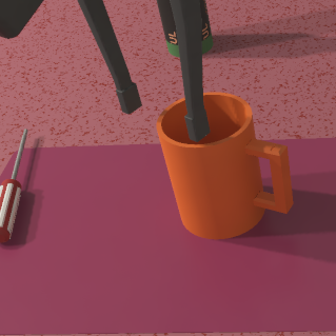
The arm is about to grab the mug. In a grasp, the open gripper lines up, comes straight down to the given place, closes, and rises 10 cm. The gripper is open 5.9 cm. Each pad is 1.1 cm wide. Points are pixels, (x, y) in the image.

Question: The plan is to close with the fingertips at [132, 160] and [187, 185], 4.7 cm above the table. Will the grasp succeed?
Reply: No
